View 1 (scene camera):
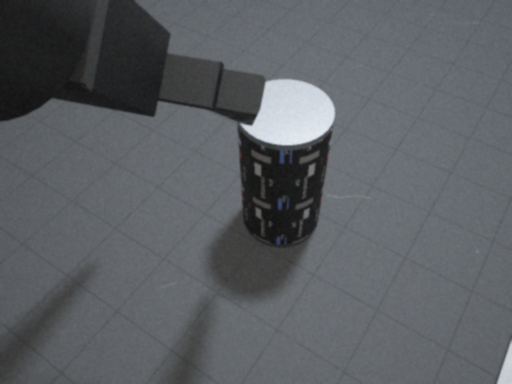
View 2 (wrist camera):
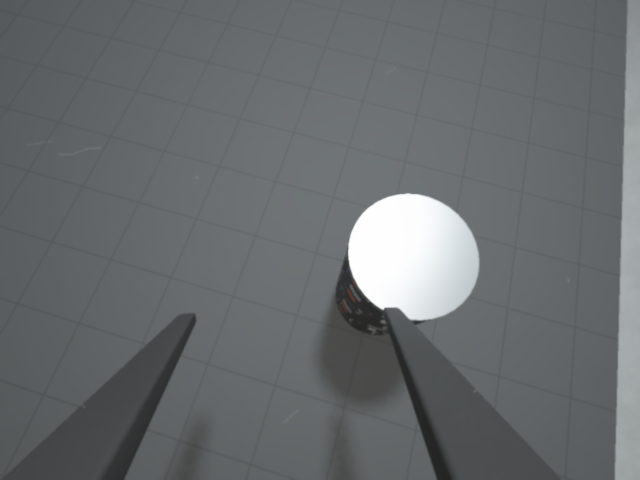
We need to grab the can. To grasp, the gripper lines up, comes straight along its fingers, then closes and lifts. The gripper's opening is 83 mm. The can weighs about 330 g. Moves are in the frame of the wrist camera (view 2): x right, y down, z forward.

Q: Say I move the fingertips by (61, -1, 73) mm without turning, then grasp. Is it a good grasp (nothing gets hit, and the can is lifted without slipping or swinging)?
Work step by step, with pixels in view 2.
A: Open fingertips: (329, 291) and (456, 287)
Their height above the table: 66 mm
Way in: clear.
The fingers overlap it by 42 mm from their tips.
Width at the pads: 63 mm
Once gripped, the pads press on it about 15° from head-on.
Weight: about 330 g
Center of mass: (389, 279)
The pads can hold that.
Answer: Yes.

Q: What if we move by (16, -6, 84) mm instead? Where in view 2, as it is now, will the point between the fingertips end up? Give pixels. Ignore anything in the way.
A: (324, 279)

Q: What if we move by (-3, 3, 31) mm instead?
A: (290, 307)

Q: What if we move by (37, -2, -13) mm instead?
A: (378, 315)

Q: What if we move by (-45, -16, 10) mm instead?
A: (197, 275)
